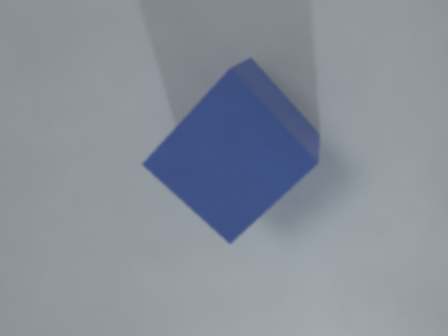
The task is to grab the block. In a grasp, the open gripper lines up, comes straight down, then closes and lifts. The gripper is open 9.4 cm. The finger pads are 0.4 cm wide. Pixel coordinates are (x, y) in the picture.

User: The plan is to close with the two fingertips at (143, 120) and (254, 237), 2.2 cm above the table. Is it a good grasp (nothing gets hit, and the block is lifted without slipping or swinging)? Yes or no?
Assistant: No
